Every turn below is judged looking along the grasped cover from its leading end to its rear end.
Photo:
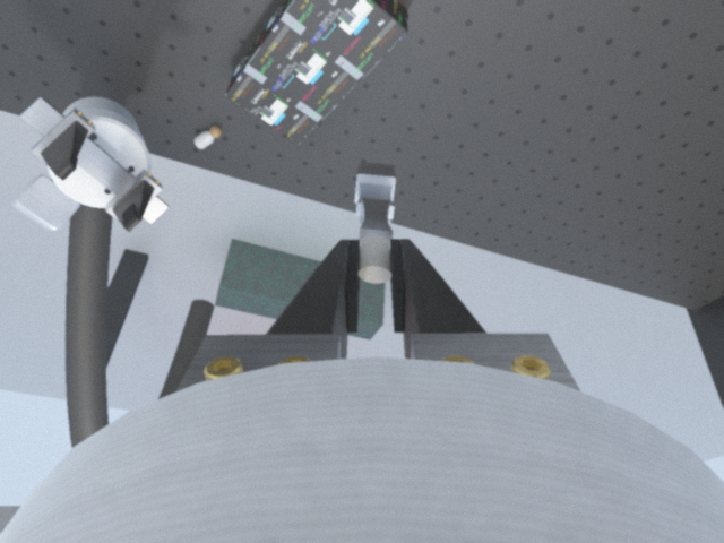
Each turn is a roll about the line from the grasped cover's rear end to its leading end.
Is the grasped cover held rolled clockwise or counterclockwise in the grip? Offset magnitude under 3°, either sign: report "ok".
counterclockwise
